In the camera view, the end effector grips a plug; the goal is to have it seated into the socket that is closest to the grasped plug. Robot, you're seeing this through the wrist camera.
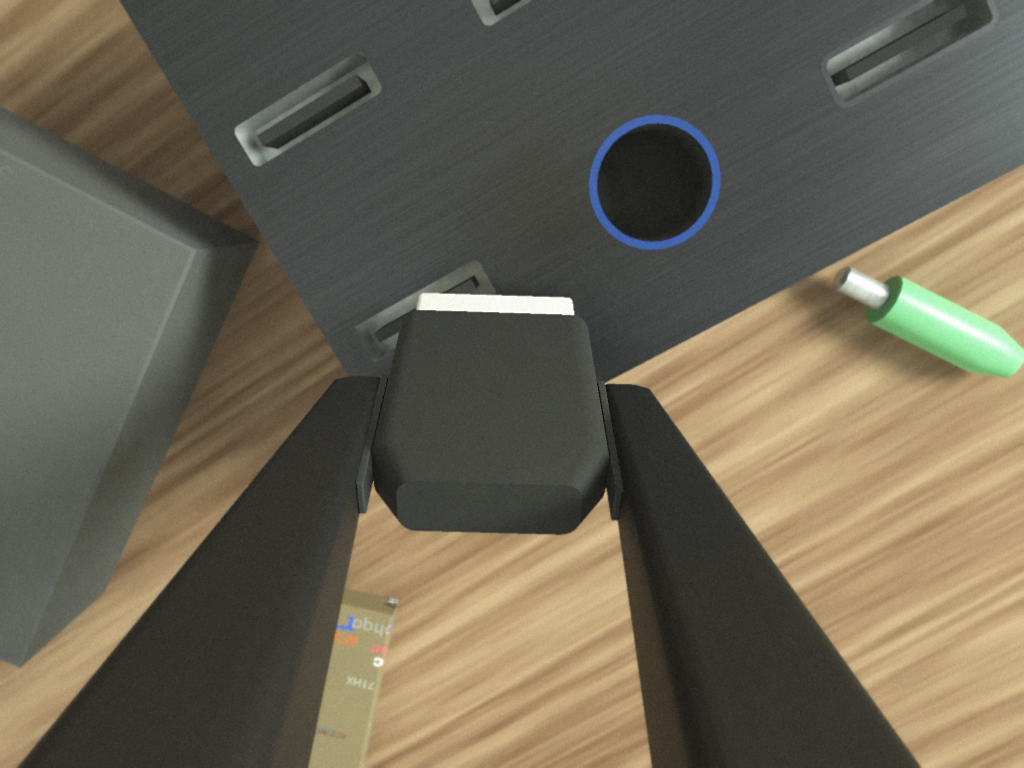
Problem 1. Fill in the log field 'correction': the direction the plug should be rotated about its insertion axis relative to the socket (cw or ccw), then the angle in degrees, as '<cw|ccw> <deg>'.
ccw 32
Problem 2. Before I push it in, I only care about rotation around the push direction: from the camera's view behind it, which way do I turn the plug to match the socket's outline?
Counterclockwise
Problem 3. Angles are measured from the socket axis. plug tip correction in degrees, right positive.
2
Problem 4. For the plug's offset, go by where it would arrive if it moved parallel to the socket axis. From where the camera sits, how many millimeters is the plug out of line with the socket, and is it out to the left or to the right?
12.9 mm, to the right
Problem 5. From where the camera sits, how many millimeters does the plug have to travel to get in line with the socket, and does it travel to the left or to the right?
12.9 mm, to the left
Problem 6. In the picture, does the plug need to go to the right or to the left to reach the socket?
It needs to go to the left.
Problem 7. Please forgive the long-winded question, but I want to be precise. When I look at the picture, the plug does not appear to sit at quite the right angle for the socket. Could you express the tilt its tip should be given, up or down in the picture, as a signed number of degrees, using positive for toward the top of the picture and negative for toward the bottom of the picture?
-21°
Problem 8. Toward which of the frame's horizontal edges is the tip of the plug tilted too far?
Toward the top edge
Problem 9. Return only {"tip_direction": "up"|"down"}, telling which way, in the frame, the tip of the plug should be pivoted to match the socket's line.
{"tip_direction": "down"}
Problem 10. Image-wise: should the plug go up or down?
Down
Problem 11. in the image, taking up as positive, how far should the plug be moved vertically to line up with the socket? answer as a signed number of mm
-1.1 mm
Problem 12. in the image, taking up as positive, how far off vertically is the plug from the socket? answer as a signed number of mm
+1.1 mm
